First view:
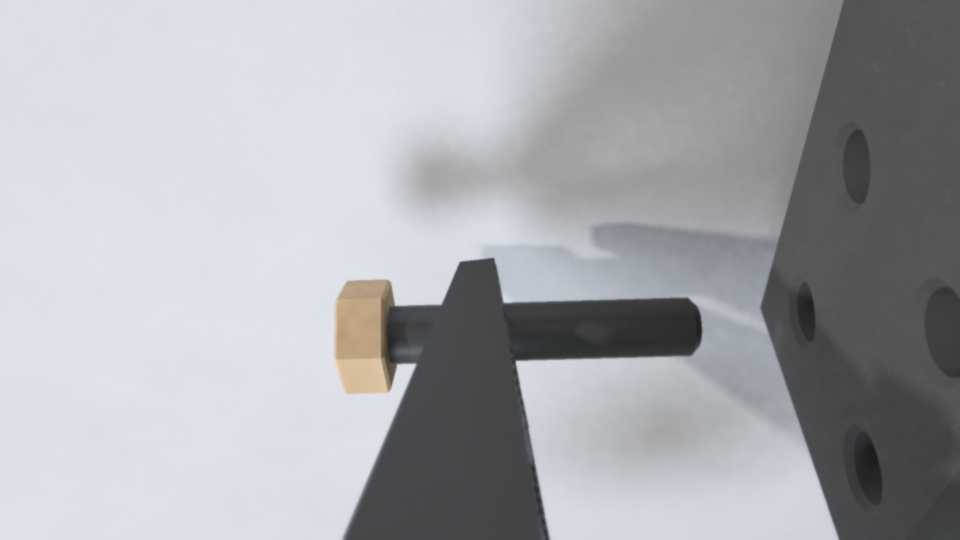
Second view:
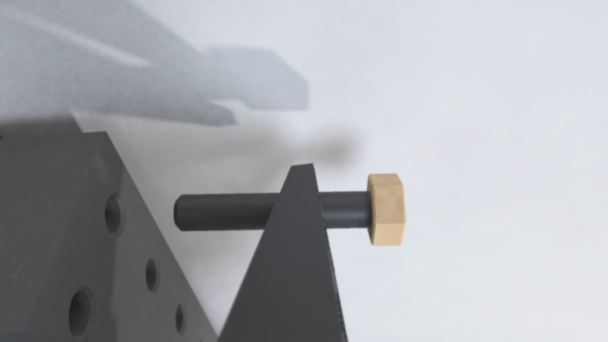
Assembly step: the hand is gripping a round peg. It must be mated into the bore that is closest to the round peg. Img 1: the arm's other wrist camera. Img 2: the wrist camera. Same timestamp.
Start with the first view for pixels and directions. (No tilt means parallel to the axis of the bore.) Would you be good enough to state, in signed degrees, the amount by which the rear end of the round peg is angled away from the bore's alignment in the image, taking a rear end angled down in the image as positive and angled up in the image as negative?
-2°
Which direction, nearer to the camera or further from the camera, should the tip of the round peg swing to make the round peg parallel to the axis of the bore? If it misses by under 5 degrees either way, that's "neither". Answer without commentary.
neither
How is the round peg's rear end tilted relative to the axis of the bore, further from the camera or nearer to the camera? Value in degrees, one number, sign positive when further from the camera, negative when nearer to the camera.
-3
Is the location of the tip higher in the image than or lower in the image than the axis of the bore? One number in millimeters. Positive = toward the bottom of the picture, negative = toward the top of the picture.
1
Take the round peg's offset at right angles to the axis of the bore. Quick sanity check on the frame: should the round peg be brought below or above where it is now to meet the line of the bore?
Above
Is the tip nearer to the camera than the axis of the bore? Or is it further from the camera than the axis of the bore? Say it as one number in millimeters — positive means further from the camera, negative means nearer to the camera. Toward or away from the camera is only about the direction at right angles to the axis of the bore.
0
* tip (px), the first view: (696, 326)
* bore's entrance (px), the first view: (801, 312)
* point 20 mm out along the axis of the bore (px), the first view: (679, 320)
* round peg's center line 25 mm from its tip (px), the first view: (546, 330)
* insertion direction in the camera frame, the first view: [1.00, -0.07, -0.07]
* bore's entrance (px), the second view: (115, 214)
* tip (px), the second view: (177, 212)
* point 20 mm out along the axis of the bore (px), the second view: (188, 210)
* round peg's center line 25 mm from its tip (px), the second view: (271, 211)
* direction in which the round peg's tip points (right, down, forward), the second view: [-1.00, 0.02, 0.02]
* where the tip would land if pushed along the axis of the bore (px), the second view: (114, 217)
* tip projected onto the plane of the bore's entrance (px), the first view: (802, 319)
